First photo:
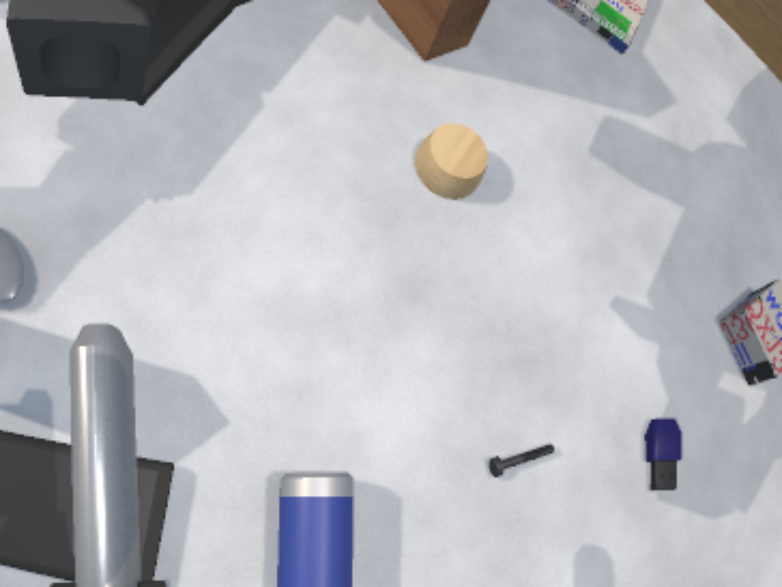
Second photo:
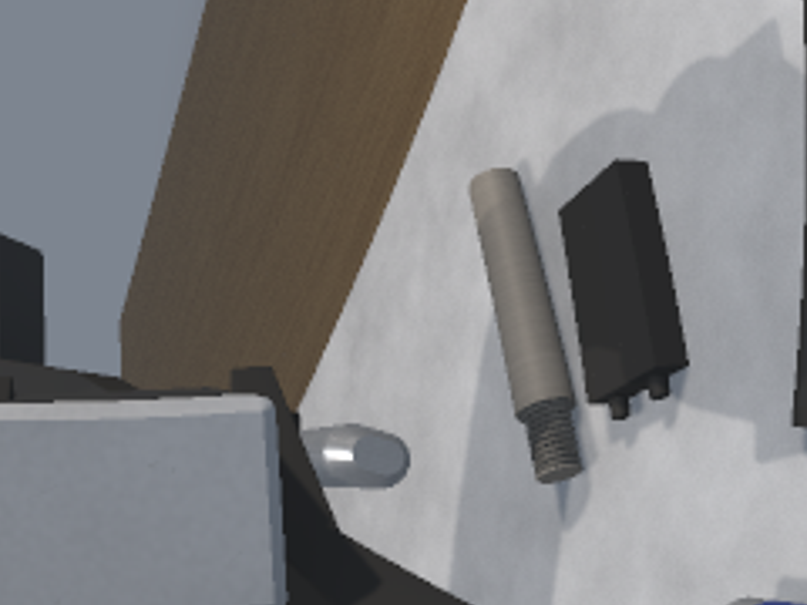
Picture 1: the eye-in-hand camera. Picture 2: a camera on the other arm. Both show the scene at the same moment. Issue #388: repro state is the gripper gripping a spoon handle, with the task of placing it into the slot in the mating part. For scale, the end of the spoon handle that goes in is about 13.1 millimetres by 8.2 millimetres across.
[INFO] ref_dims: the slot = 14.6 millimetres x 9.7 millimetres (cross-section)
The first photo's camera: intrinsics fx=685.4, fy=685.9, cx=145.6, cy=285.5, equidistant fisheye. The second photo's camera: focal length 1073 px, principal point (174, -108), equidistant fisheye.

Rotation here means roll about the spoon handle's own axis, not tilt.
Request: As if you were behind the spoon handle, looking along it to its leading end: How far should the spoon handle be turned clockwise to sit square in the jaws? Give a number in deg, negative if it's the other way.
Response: 22

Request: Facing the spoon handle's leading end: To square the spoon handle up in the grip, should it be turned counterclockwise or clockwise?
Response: Counterclockwise
